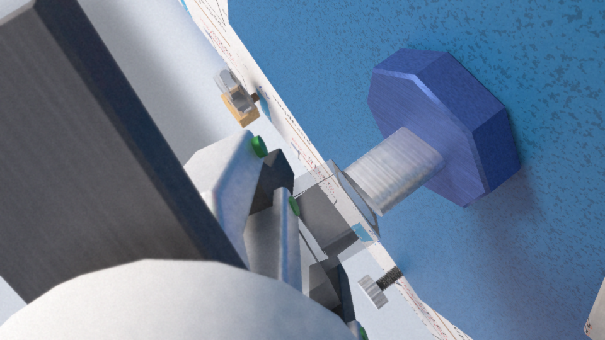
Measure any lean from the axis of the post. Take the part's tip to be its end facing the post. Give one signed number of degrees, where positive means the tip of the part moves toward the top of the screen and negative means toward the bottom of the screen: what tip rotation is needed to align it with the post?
6
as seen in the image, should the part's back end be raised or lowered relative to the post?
it should be lowered.
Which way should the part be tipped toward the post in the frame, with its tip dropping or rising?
rising
